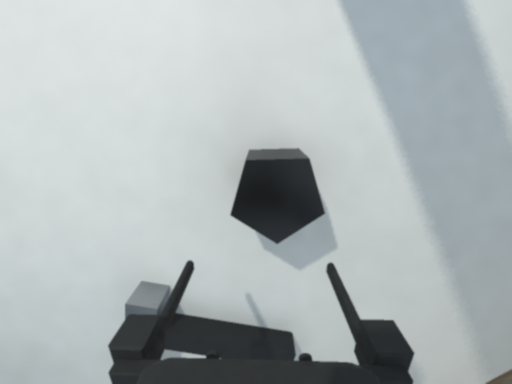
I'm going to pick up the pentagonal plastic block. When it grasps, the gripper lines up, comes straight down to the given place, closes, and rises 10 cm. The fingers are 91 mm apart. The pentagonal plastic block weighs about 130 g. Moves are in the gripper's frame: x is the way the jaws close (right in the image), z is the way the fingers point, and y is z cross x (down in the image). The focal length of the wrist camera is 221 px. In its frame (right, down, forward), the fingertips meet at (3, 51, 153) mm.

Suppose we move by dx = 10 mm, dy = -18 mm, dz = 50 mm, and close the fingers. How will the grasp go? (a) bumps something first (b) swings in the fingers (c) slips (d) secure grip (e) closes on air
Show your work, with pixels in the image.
Open fingertips: (220, 211) and (324, 212)
Their height above the table: 14 mm
Way in: clear.
The fingers overlap it by 31 mm from their tips.
They meet a corner or a slope.
That's too steep for friction to hold.
Answer: c

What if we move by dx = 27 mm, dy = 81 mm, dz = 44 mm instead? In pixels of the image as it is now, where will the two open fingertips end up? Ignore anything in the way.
(241, 303) and (332, 305)

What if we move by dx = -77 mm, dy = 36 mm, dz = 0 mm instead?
(97, 302) and (217, 304)
